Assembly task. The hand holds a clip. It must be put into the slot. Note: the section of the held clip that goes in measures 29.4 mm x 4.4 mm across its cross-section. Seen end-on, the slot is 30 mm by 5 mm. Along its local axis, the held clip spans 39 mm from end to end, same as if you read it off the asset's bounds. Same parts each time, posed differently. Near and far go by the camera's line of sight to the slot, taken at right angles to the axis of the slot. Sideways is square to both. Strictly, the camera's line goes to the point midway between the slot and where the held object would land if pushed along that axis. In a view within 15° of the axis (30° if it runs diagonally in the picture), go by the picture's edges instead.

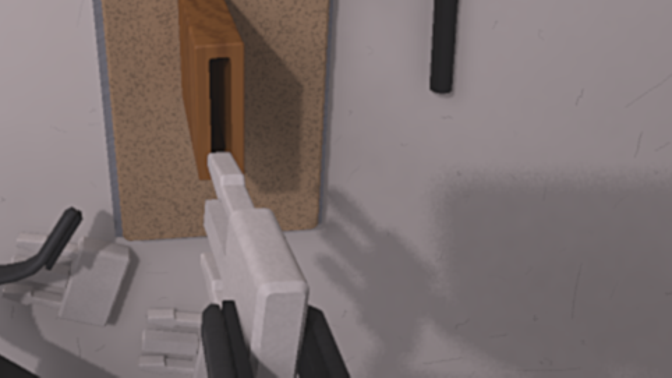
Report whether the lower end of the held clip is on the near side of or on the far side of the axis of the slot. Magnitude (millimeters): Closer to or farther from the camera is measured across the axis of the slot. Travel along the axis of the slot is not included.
Far side, 4.3 mm
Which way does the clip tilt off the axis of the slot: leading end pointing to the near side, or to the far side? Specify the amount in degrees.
0°
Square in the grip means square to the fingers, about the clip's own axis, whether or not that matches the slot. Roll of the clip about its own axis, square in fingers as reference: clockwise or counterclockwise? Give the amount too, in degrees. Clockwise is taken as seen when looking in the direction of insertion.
0°
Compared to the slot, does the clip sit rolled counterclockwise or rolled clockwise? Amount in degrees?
Clockwise, 5°

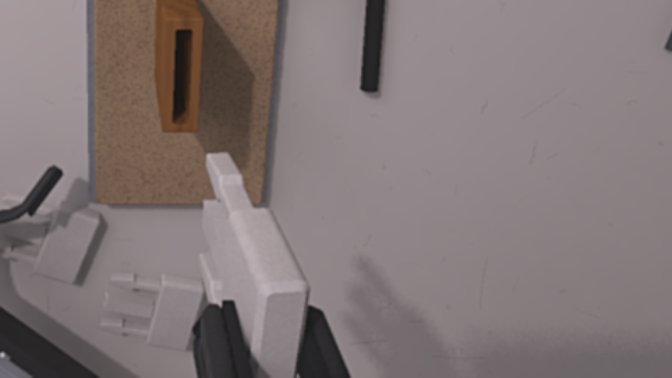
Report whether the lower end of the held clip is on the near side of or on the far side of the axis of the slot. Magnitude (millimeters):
Near side, 0.1 mm
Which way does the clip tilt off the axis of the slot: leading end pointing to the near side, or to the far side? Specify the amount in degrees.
Near side, 4°
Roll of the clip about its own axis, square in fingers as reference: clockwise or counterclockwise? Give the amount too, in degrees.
0°
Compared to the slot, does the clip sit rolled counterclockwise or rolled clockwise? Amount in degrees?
0°

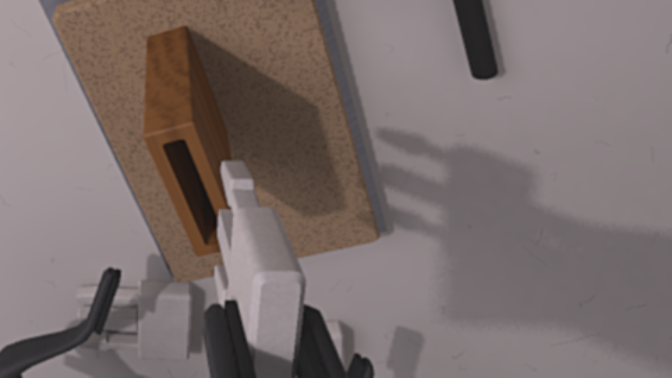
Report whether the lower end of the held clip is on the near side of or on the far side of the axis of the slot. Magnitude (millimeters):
Near side, 0.9 mm
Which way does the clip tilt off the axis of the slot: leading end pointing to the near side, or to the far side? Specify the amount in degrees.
Far side, 11°
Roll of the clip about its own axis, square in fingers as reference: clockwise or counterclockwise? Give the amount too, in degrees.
0°
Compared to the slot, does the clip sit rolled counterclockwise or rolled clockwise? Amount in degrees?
Clockwise, 21°

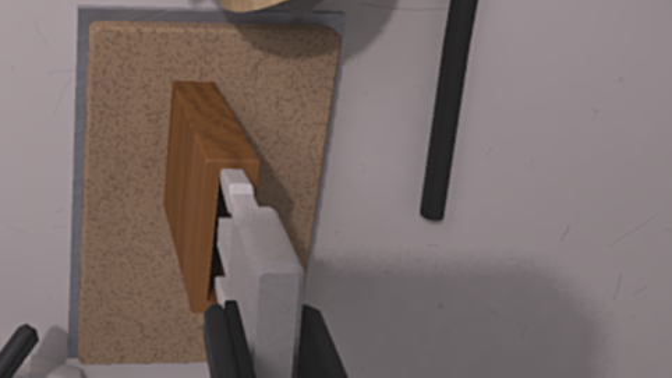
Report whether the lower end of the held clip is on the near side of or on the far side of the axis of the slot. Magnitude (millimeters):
Near side, 2.8 mm
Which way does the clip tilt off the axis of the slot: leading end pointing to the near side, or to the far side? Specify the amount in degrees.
Far side, 6°
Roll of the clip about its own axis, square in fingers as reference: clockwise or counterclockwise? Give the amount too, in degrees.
0°
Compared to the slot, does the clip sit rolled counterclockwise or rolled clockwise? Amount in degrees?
Counterclockwise, 2°
